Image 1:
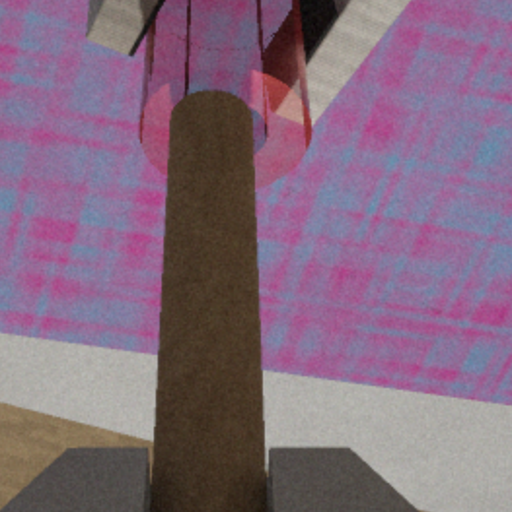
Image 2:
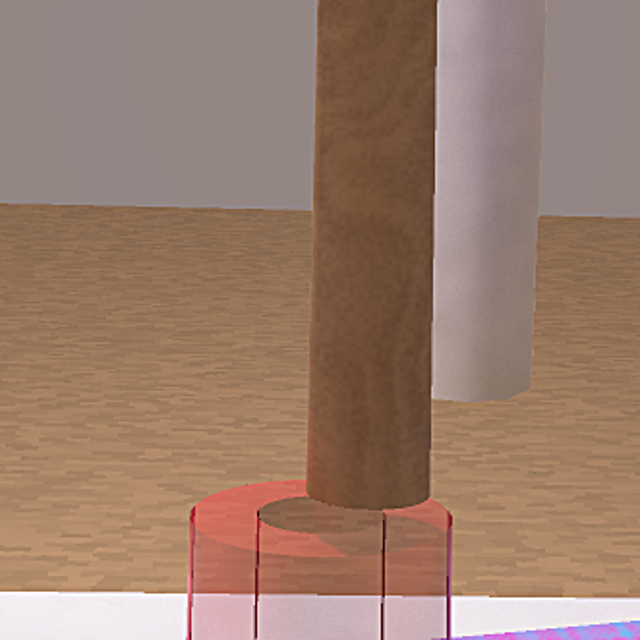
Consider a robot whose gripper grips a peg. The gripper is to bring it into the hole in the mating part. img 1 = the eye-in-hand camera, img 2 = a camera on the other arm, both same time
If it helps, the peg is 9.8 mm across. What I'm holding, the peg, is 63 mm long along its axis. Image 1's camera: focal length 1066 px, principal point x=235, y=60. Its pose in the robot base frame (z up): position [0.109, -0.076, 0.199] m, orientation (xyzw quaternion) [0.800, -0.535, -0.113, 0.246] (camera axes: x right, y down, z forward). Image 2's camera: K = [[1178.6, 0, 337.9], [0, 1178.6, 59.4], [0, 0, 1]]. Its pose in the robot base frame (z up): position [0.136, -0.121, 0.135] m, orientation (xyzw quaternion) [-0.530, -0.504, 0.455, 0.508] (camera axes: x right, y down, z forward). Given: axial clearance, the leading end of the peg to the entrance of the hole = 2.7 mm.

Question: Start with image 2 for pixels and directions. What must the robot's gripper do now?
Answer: Move the peg 4 mm to the left and 3 mm further from the camera. Then push it straight in.

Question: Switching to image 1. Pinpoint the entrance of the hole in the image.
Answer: x=225, y=133

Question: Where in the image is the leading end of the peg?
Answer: x=211, y=120

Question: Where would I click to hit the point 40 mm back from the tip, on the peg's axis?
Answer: x=209, y=422

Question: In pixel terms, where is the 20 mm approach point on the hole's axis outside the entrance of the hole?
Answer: x=226, y=259

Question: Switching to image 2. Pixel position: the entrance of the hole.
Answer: x=321, y=513

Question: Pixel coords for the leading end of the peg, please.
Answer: x=367, y=491

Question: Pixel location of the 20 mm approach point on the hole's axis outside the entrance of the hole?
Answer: x=326, y=266

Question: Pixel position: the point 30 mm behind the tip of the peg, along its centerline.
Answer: x=375, y=113

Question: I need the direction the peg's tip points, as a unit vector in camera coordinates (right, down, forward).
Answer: [-0.02, 1.00, -0.09]

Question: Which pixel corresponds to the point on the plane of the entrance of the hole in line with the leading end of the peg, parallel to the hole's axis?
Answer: x=367, y=526

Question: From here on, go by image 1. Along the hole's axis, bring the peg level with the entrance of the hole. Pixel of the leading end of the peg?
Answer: x=211, y=105
